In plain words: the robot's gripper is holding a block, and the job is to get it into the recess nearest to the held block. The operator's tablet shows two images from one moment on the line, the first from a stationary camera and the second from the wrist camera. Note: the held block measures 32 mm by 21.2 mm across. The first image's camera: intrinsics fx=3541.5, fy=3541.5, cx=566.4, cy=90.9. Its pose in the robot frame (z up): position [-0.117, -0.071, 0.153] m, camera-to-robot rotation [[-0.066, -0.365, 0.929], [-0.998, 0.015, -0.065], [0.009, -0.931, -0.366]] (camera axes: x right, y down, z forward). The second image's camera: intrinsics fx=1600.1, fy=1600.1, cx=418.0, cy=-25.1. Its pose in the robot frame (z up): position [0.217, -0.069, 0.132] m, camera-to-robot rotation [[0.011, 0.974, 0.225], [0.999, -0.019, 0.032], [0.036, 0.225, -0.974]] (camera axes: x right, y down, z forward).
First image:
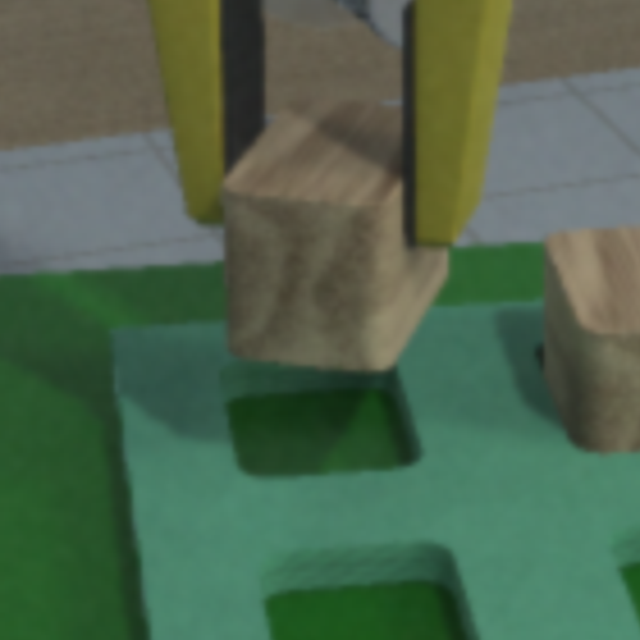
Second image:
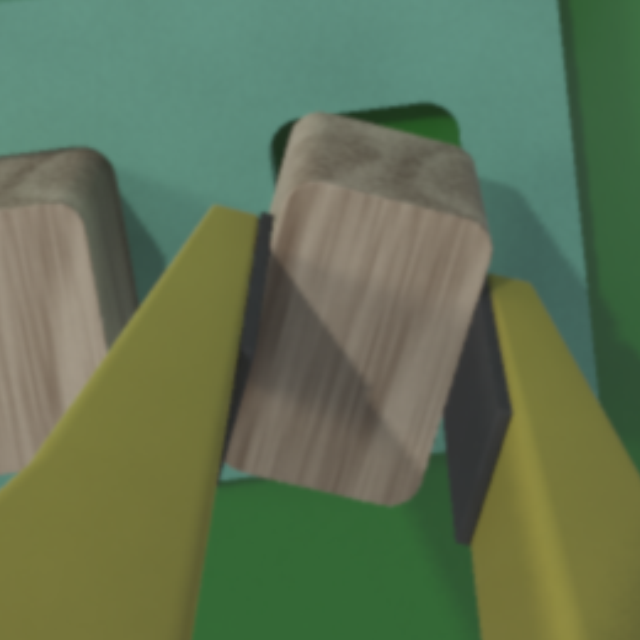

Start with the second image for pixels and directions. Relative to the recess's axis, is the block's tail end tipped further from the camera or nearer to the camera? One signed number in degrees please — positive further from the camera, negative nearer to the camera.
0.0
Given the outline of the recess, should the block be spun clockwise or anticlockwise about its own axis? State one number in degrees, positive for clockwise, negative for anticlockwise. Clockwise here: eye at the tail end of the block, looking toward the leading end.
-22.6
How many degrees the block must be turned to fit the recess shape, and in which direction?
22.6° counterclockwise
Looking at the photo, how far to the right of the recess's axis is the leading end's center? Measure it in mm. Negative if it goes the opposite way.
-2.9
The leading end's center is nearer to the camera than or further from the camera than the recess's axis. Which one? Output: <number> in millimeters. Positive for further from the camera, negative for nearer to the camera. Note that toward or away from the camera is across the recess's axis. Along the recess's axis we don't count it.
-4.7
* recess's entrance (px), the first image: (318, 412)
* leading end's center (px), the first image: (339, 312)
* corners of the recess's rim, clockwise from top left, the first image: (216, 361), (392, 349), (427, 467), (239, 480)
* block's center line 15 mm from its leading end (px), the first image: (337, 202)
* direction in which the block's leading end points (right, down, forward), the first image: [-0.01, 0.93, 0.37]
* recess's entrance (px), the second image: (378, 241)
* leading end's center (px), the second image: (353, 259)
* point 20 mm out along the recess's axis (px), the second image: (380, 311)
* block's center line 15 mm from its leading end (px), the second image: (353, 316)
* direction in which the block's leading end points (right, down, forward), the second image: [-0.04, -0.22, 0.97]
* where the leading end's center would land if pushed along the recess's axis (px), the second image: (354, 206)
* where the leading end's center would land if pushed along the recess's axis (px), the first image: (341, 428)
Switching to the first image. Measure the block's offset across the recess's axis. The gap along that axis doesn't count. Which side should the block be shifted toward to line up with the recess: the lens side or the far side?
the far side
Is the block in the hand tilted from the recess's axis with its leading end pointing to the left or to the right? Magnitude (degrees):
0.0 degrees
